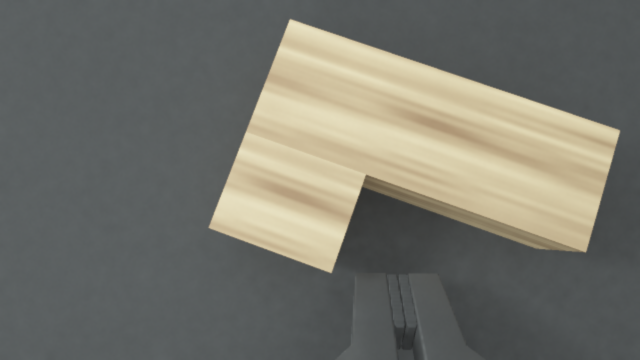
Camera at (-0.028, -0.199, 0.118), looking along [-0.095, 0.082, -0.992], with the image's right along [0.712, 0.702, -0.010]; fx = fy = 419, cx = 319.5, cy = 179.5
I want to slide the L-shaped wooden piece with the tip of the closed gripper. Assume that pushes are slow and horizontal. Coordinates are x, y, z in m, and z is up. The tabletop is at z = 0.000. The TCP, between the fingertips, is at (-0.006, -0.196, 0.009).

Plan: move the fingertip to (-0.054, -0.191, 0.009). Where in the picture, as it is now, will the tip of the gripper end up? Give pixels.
(275, 139)

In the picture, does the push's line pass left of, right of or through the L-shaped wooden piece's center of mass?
Left of it

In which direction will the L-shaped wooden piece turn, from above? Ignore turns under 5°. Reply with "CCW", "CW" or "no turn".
CW

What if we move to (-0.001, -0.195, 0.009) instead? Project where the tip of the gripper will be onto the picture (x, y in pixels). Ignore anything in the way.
(411, 299)
